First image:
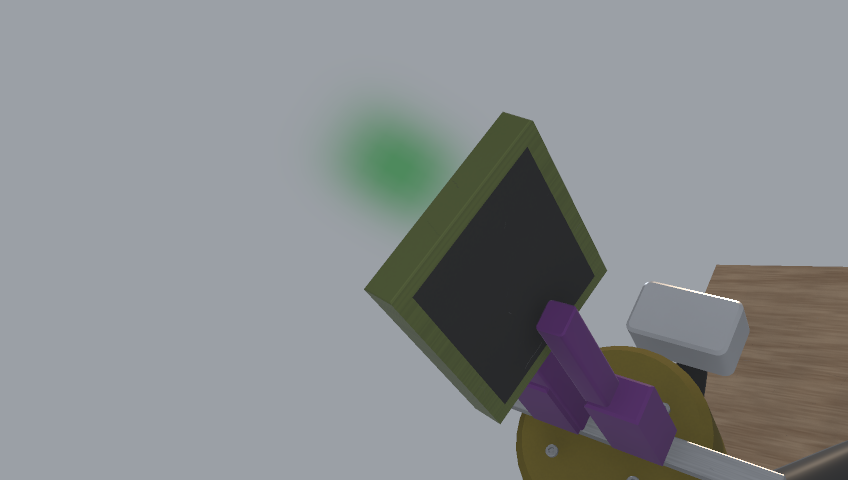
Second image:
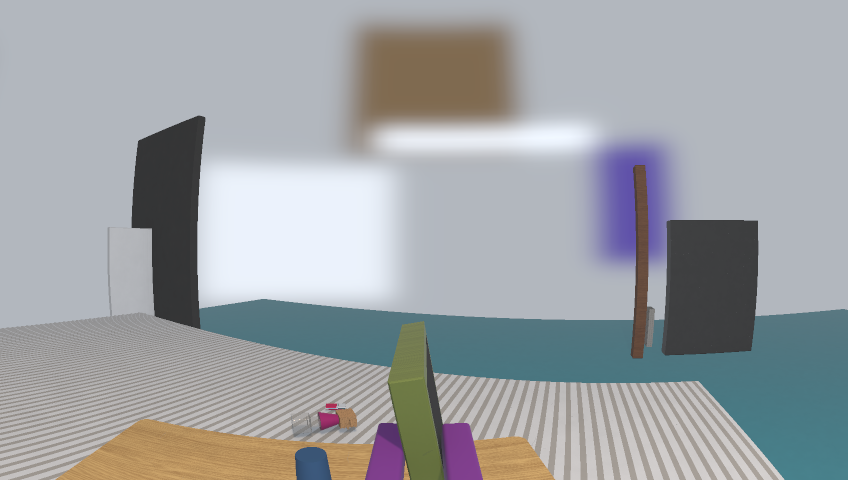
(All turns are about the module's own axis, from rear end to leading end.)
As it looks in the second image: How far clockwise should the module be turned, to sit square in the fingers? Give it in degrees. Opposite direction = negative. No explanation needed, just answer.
10

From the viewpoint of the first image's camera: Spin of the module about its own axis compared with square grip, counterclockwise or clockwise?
clockwise
